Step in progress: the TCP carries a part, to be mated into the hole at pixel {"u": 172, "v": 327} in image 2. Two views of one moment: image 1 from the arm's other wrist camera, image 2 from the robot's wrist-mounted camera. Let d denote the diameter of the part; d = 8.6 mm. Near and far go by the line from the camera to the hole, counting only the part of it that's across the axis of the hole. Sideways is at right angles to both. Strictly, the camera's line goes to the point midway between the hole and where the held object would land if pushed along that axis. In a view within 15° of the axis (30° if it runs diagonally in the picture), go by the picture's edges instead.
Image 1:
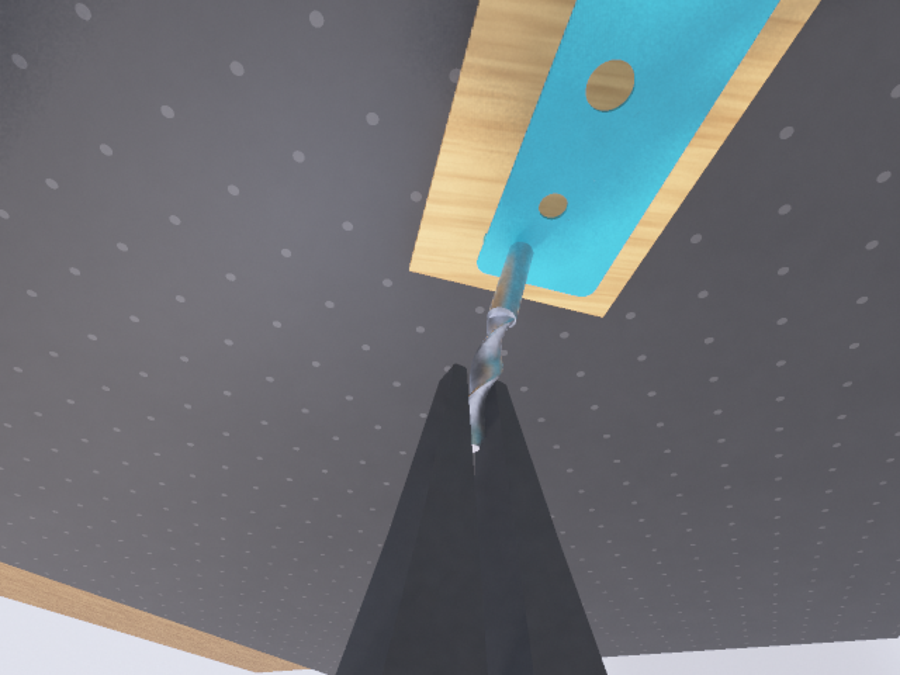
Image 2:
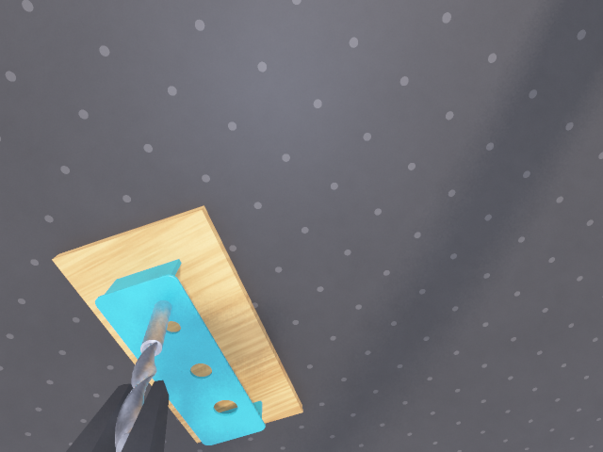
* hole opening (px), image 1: [553, 206]
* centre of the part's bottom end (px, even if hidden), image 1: [521, 251]
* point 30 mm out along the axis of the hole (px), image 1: [566, 260]
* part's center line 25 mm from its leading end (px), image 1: [508, 296]
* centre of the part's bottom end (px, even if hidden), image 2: [163, 306]
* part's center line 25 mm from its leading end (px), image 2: [155, 334]
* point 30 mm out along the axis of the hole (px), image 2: [153, 372]
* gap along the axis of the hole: 3.2 mm
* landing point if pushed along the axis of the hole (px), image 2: [165, 302]
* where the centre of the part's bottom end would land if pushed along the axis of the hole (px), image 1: [520, 245]
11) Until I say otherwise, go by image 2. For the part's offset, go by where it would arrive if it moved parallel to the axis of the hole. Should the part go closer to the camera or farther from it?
Farther
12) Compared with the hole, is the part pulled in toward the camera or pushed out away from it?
Pulled in
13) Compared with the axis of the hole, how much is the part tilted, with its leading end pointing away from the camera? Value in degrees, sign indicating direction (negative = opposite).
12.6
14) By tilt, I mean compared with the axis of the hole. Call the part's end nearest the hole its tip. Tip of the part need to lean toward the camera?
Yes
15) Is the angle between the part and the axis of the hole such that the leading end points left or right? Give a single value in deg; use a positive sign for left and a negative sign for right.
5.7
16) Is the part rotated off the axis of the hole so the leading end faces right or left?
left
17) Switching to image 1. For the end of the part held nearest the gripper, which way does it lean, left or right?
left
